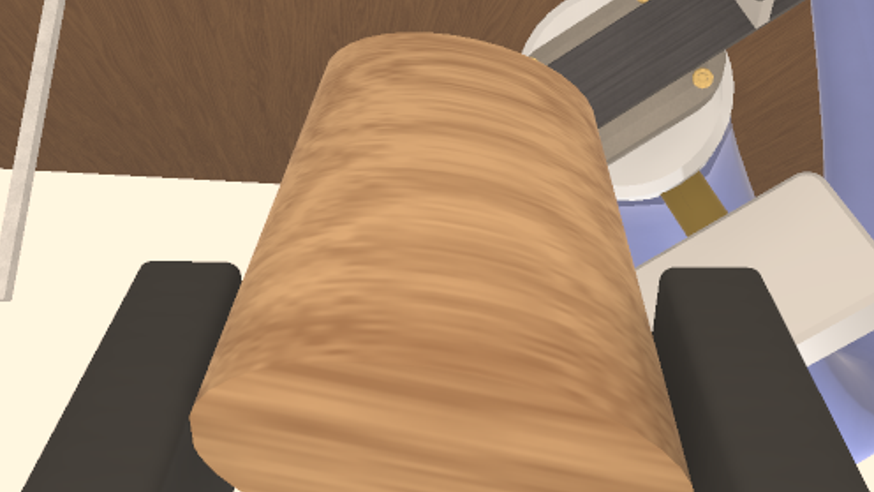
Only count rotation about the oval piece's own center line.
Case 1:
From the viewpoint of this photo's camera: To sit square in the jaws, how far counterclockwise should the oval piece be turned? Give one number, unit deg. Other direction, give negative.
13

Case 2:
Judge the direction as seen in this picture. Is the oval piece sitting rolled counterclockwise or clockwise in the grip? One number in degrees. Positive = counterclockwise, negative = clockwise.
-13

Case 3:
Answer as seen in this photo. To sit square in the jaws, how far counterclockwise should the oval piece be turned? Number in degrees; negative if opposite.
13

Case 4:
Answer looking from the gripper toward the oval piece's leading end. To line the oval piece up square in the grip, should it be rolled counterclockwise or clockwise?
Counterclockwise
